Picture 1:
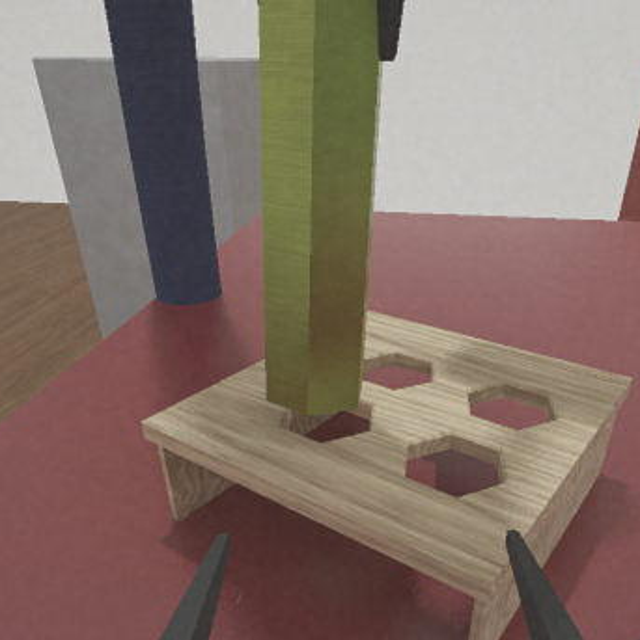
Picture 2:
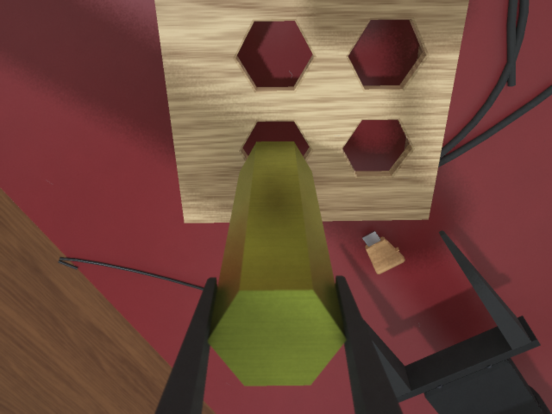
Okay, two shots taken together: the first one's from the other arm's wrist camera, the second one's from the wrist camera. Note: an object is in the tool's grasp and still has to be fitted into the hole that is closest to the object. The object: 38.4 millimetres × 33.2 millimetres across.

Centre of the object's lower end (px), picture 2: (275, 171)
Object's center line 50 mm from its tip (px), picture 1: (319, 256)
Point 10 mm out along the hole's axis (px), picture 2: (276, 158)
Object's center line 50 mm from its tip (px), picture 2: (275, 212)
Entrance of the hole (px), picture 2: (276, 151)
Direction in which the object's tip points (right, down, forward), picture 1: [-0.06, 0.88, 0.48]
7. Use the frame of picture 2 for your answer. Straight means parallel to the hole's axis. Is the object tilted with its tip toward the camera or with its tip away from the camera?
It's tilted 6° with its tip away from the camera.
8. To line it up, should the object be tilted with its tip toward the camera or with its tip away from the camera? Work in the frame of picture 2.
Tilt it 6° with its tip toward the camera.
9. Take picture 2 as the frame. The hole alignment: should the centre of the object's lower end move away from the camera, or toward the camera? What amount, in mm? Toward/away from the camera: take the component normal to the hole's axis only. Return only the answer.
Toward, 6.5 mm
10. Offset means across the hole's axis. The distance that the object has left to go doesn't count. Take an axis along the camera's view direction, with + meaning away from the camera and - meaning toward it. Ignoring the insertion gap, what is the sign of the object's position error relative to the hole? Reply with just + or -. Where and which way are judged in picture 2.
+
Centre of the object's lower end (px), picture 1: (315, 394)
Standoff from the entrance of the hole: 12.1 mm
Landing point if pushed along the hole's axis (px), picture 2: (275, 162)
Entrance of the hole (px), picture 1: (328, 414)
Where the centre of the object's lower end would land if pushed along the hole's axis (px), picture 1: (317, 421)
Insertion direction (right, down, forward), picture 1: [-0.01, 0.83, 0.55]
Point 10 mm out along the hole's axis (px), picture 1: (327, 392)
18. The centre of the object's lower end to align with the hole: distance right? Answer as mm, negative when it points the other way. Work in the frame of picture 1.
+4.4
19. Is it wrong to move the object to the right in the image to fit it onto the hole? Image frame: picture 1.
No
